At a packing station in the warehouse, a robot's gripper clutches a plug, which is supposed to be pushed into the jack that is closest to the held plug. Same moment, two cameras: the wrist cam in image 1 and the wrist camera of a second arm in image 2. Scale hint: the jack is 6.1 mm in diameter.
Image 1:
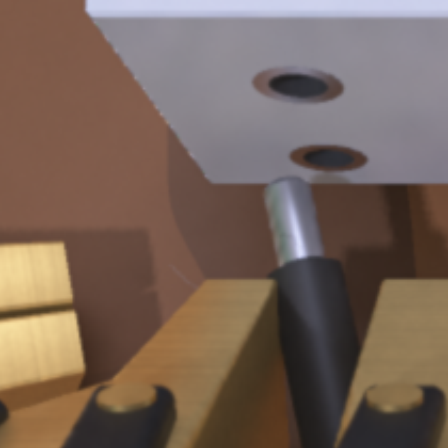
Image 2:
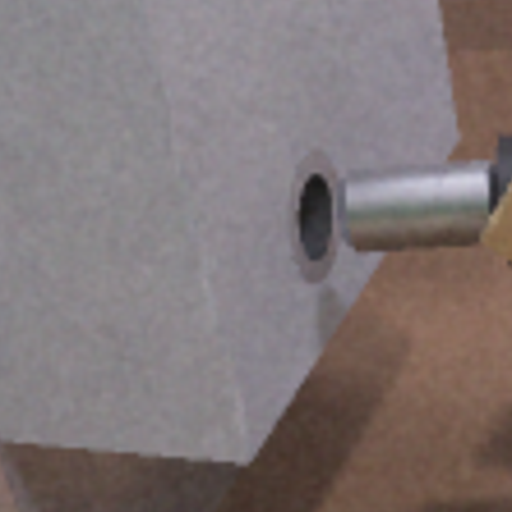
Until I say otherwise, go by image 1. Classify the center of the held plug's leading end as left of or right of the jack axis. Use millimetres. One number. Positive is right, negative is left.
-4.9

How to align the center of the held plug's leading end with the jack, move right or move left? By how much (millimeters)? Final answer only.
Right, 4.9 mm

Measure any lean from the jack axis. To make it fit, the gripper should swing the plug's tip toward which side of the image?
Right

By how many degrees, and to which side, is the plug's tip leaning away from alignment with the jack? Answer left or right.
14 degrees, left

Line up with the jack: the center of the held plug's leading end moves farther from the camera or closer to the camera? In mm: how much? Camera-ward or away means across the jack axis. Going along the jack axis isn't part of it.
Farther, 2.3 mm

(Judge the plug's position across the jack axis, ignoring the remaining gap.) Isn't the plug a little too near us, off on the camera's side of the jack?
Yes

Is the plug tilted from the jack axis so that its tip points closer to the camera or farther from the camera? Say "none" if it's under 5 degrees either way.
none

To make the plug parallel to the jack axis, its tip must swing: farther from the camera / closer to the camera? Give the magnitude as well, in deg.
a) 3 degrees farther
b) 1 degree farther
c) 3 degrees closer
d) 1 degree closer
c

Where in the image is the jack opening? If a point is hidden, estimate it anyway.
[328, 158]

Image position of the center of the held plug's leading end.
[285, 182]

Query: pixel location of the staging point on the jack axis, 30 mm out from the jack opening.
[319, 408]

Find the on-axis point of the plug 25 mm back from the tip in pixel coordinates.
[329, 389]

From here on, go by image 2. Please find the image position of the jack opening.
[315, 217]

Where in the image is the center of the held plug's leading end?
[342, 212]

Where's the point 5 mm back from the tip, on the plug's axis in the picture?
[416, 207]

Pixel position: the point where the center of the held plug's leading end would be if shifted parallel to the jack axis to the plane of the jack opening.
[283, 208]

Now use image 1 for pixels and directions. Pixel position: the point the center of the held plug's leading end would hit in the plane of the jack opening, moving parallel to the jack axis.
[287, 148]

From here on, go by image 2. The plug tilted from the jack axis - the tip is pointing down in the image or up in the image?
Down
